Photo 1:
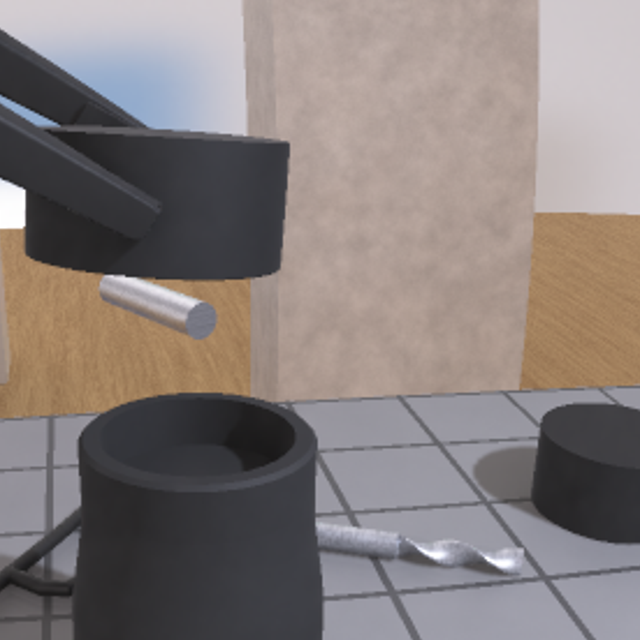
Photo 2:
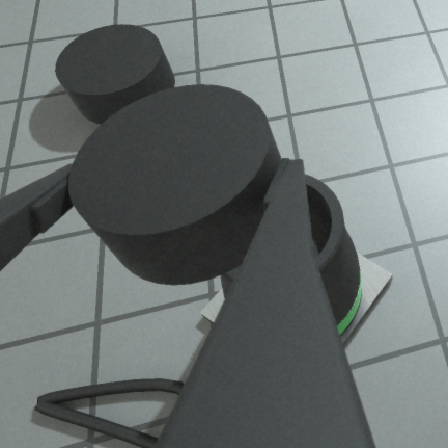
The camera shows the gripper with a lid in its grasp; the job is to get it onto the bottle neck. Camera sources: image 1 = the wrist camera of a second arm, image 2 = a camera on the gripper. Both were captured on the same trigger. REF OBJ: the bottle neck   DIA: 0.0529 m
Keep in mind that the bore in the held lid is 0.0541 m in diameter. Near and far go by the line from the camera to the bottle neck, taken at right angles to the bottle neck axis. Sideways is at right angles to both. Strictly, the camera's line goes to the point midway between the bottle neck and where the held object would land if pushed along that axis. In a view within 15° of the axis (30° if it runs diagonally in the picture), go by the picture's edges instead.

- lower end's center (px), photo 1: [152, 256]
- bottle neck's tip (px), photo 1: [197, 433]
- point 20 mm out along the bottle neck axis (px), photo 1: [195, 347]
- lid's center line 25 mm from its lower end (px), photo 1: [158, 146]
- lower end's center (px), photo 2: [203, 205]
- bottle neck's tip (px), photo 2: [276, 225]
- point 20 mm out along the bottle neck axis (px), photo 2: [267, 199]
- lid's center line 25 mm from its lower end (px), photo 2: [176, 157]
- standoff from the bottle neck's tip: 35.8 mm
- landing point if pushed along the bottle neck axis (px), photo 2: [227, 253]
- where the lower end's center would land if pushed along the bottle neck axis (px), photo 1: [158, 403]
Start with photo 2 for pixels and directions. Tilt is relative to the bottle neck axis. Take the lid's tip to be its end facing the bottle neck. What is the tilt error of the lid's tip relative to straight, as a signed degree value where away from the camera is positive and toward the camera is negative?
-7°
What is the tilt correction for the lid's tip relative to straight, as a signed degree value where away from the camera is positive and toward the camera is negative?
+7°
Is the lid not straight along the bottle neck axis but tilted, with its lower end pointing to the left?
no
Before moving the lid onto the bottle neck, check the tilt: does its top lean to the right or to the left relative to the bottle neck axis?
left
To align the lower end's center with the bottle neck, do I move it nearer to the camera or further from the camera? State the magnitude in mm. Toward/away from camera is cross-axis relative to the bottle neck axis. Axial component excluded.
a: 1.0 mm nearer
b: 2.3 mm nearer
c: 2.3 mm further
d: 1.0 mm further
c
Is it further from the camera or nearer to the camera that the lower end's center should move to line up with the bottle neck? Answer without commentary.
further
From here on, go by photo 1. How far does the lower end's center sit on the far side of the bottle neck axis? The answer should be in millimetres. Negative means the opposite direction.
18.4
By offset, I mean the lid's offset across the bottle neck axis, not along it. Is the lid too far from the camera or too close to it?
Too far from the camera, by 18.4 mm.
